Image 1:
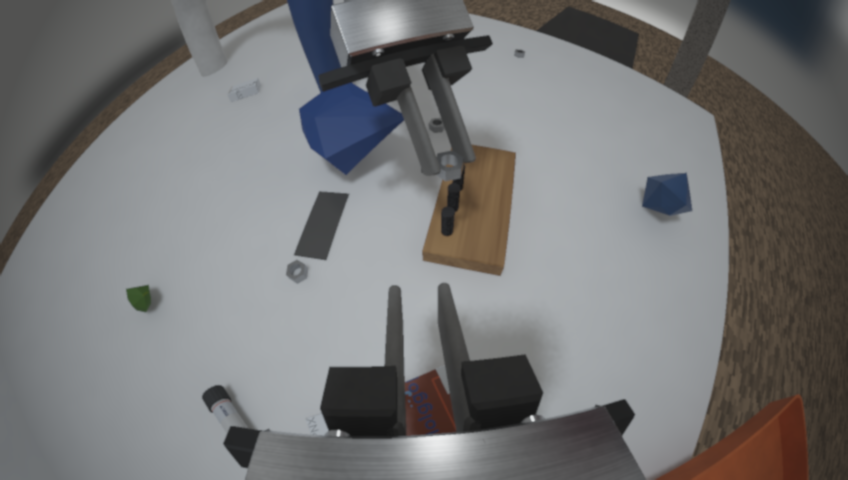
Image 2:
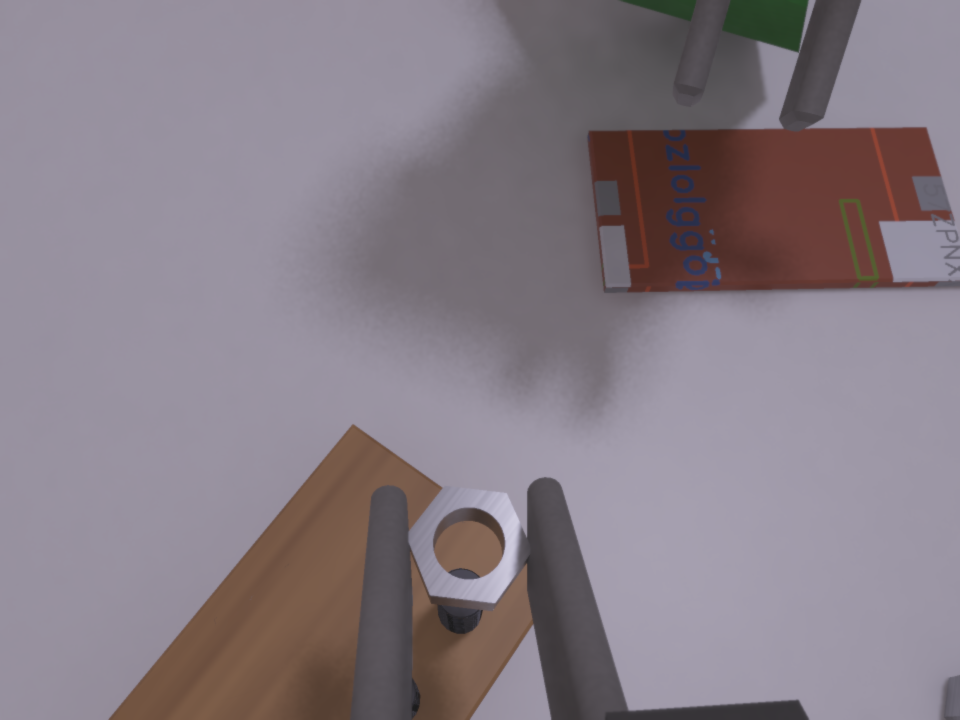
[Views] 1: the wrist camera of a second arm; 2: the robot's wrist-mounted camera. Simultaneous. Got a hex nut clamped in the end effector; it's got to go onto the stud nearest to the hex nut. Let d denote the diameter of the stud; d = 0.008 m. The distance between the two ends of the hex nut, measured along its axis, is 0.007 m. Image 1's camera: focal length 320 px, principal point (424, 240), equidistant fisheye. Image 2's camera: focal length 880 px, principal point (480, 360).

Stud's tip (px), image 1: (448, 211)
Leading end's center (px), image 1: (448, 170)
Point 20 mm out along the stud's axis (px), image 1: (449, 188)
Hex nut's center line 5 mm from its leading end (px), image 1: (449, 163)
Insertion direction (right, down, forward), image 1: [0.03, 0.52, 0.85]
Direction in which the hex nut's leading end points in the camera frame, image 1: [0.03, 0.52, 0.85]
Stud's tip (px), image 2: (461, 592)
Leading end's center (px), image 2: (468, 554)
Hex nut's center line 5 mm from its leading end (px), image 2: (468, 546)
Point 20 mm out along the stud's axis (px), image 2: (463, 569)
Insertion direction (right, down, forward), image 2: [-0.03, 0.40, 0.91]
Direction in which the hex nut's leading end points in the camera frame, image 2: [-0.03, 0.40, 0.91]
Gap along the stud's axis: 0.0328 m
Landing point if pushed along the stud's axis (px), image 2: (463, 596)
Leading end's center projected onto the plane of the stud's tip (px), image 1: (447, 210)
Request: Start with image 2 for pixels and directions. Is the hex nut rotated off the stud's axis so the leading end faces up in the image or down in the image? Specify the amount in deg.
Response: 0°
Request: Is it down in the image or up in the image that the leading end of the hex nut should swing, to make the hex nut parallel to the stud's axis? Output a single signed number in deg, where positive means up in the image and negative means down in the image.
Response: 0
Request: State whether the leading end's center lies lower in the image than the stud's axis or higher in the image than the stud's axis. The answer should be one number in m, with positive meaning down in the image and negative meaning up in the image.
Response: 0.0006
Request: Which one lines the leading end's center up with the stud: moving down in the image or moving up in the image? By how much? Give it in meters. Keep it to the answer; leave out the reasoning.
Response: Up, 0.0006 m
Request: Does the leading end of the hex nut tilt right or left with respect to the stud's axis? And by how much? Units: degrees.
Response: 0°
